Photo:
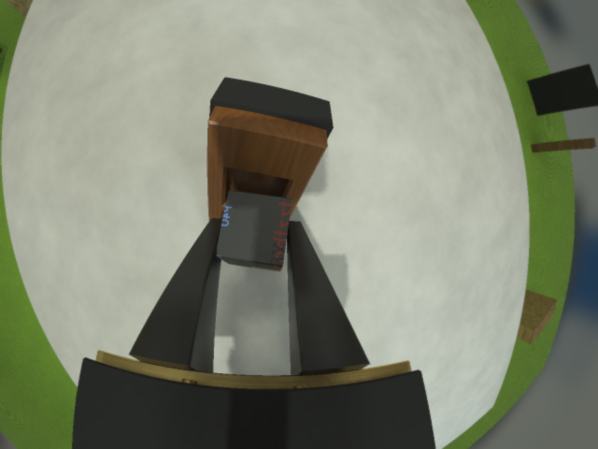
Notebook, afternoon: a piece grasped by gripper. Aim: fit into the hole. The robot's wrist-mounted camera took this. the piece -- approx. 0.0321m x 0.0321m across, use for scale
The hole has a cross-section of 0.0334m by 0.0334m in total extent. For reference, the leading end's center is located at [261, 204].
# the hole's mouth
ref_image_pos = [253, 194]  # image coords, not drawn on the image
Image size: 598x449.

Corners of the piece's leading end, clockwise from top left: [230, 190], [290, 198], [287, 216], [238, 210]
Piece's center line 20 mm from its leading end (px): [255, 239]
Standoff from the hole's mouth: 6 mm
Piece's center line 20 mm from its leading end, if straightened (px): [257, 236]
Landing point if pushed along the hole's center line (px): [262, 195]
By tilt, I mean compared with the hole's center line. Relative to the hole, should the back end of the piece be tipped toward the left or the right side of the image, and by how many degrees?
Toward the right side, 2.0 degrees
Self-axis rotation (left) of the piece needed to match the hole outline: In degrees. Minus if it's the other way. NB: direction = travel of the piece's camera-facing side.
-9.9
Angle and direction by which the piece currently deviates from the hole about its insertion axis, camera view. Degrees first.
9.9° counterclockwise
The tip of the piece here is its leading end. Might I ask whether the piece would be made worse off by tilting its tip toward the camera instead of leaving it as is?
Yes
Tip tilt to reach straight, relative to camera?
15.2° away from the camera.
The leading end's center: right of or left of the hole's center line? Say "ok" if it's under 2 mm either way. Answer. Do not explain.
Right
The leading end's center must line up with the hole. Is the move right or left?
Left
